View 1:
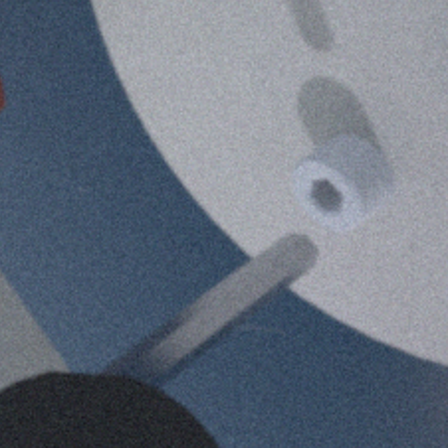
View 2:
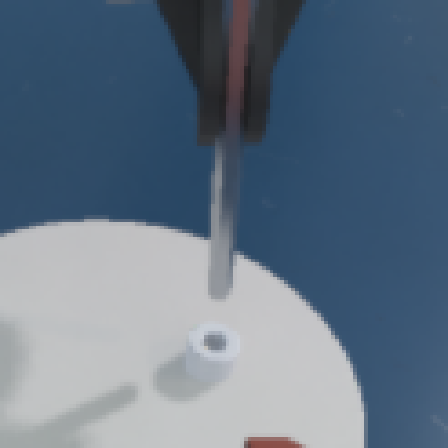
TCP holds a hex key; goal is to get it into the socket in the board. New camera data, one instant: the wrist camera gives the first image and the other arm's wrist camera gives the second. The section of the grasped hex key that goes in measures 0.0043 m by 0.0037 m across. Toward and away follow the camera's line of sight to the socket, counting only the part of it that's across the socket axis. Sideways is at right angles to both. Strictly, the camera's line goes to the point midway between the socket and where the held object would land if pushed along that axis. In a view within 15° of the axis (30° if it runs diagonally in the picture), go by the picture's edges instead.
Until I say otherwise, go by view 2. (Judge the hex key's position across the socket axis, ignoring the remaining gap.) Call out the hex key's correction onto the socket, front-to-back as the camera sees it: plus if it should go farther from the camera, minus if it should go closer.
-3.6 mm
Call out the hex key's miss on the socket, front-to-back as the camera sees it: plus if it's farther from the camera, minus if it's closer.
+3.6 mm
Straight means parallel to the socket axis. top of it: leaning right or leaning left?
left
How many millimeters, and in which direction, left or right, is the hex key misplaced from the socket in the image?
1.0 mm, left
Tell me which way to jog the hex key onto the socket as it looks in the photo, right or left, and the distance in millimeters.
Right, 1.0 millimeters
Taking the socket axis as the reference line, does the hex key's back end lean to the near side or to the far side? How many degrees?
Far side, 2°
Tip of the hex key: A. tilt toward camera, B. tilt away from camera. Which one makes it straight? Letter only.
B
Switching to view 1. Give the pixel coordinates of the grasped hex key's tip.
[303, 247]
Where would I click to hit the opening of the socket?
[323, 196]
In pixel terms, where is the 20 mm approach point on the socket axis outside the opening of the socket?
[194, 287]
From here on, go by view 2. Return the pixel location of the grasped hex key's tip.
[219, 293]
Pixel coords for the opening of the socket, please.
[214, 340]
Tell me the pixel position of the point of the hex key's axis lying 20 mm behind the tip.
[226, 196]
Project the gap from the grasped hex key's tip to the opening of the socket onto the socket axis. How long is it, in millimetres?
8.0 mm
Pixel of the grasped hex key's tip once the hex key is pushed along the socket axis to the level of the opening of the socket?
[212, 325]
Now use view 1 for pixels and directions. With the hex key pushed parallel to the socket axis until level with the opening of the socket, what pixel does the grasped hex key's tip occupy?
[351, 211]
